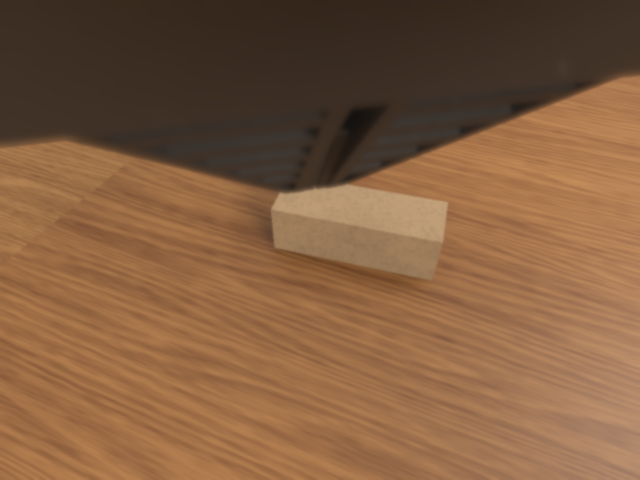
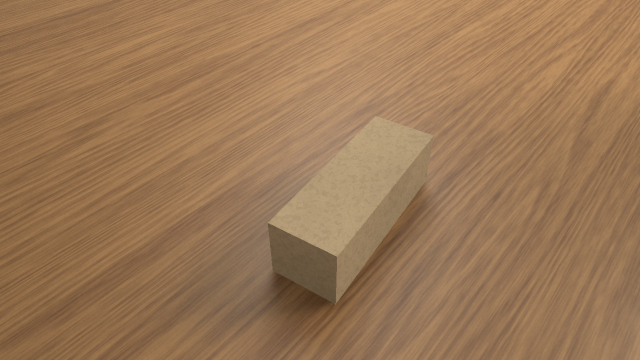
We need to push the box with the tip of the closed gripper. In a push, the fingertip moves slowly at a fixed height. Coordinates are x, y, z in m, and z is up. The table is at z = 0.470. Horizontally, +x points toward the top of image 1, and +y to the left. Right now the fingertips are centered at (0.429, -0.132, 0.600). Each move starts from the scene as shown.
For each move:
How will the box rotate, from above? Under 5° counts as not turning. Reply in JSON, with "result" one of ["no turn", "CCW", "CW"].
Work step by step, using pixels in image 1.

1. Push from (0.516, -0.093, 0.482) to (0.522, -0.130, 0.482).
Center of mass: (358, 225)
Path: (238, 244) to (310, 237)
Looking along the push, its line passes 0.003 m right of the center of mass.
The fingertip meets that side 65° from head-on, so it slides along it, and the force ends up left of the center of mass.
That turns it clockwise.
Answer: {"result": "CW"}

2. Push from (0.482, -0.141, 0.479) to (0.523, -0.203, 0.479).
Center of mass: (358, 225)
Path: (331, 301) to (444, 239)
Looking along the push, its line passes 0.031 m right of the center of mass.
Pushing on the right turns it counterclockwise.
Answer: {"result": "CCW"}

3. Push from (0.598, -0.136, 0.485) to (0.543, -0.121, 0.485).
Center of mass: (358, 225)
Path: (321, 151) to (294, 207)
Looking along the push, its line passes 0.038 m right of the center of mass.
Pushing on the right turns it counterclockwise.
Answer: {"result": "CCW"}

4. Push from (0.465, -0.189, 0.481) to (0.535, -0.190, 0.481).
Center of mass: (358, 225)
Path: (439, 330) to (417, 223)
Looking along the push, its line passes 0.034 m right of the center of mass.
Pushing on the right turns it counterclockwise.
Answer: {"result": "CCW"}

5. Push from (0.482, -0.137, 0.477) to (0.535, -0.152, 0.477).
Center of mass: (358, 225)
Path: (322, 303) to (349, 226)
Looking along the push, its line passes 0.006 m left of the center of mass.
Pushing on the left turns it clockwise.
Answer: {"result": "CW"}
